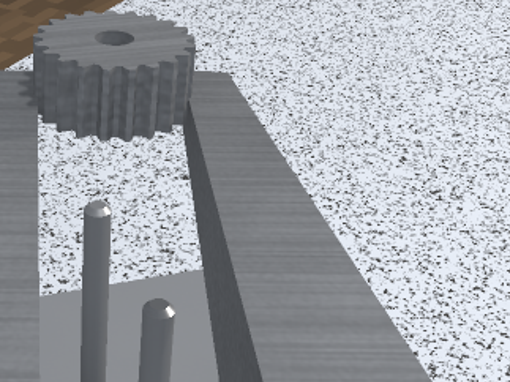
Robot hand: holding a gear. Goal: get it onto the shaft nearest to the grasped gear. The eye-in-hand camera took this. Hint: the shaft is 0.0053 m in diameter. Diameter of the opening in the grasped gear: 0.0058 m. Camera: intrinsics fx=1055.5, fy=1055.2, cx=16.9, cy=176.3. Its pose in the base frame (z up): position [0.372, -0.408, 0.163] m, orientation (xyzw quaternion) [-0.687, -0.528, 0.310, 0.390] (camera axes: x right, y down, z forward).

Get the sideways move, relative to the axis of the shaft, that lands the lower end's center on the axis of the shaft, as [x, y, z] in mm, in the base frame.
[5.4, 7.4, 0.0]
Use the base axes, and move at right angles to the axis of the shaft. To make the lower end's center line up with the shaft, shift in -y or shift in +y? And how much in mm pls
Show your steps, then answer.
Move right ≈ 8.9 mm, along [0.37, 0.93, 0.00]
Move away from the camera ≈ -2.3 mm, along [-0.93, 0.37, 0.00]
y: 8.9 × 0.93 + -2.3 × 0.37 = 7.4 mm
So: 7.4 mm +y
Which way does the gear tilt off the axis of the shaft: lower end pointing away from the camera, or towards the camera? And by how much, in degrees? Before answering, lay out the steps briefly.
If it were straight, the gear would be seen about 64° from end-on
It's seen about 65° from end-on
Its top leans 65 - 64 = 1° away from the camera, so its lower end points towards the camera
So: 1° towards
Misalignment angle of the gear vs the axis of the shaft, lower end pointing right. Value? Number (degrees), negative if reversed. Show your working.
Lower end at (110, 106)
10 mm back along its center line: (114, 43)
If it were straight, that would be at (112, 43)
The difference has a component of 1.0 px right
At about 6.98 px/mm, that's 1.0 / 6.98 = 0.1 mm
Its top leans asin(0.1 / 10) = 1° that way, so its lower end points left
So: -1
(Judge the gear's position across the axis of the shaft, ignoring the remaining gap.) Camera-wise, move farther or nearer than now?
Nearer
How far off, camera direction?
2.3 mm too far from the camera.
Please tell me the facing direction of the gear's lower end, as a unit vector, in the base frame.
[0.02, -0.02, -1.00]
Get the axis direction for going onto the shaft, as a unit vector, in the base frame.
[0.00, 0.00, -1.00]
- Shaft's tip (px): (159, 304)
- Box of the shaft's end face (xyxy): [149, 298, 168, 309]
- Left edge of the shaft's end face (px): (149, 303)
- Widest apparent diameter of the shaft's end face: 20 px
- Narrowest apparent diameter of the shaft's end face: 12 px
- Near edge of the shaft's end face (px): (159, 309)
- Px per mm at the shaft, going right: 6.2
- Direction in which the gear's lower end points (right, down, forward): [0.00, 0.87, 0.49]
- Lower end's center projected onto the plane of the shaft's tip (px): (104, 292)
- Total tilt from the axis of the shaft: 2°
